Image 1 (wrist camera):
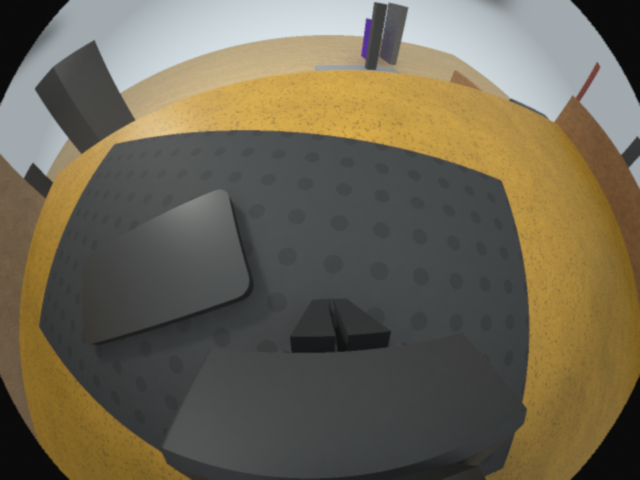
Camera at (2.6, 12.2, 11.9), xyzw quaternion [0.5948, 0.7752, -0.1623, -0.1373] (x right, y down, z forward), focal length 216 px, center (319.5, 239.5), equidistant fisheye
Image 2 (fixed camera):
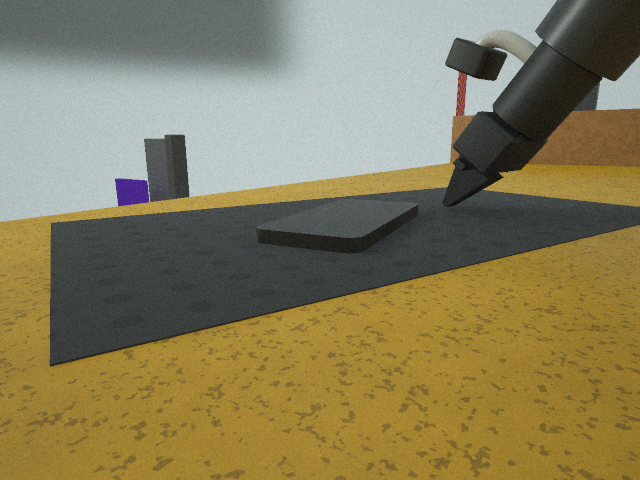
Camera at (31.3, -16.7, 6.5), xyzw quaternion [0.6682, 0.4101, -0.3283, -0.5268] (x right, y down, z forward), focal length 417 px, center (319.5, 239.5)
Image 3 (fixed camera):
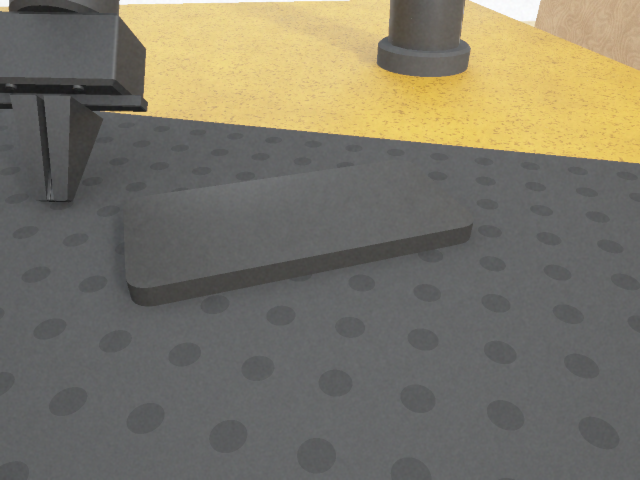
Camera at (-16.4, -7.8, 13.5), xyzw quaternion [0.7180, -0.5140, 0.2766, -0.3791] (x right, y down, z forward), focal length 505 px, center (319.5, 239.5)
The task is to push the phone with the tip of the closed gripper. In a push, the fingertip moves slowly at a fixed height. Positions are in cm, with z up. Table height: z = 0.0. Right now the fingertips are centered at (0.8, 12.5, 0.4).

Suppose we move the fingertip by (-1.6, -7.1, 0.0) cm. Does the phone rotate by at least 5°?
Yes
